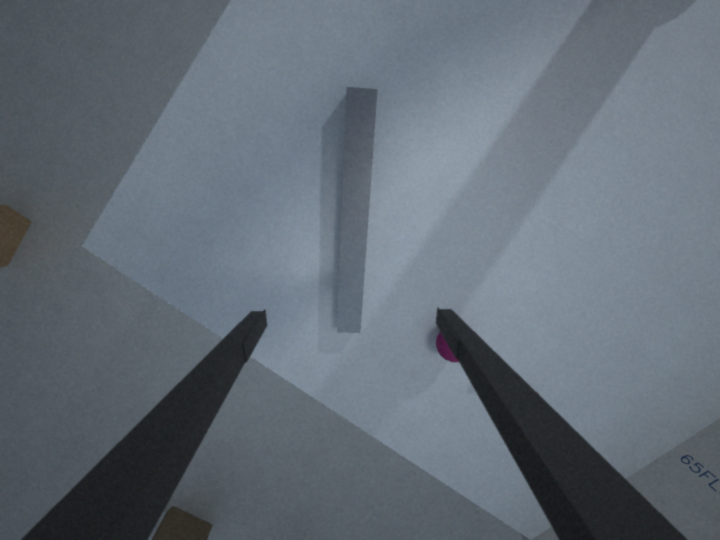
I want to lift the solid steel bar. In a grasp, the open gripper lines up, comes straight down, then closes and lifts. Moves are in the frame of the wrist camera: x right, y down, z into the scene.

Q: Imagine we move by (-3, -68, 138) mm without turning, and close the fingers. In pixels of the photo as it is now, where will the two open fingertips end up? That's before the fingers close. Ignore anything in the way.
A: (309, 224) and (395, 224)

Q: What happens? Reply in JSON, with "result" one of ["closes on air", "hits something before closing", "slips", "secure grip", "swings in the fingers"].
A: {"result": "secure grip"}

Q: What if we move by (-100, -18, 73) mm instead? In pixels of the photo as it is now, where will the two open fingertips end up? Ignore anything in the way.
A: (166, 277) and (280, 276)

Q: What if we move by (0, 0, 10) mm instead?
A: (272, 314) and (431, 312)
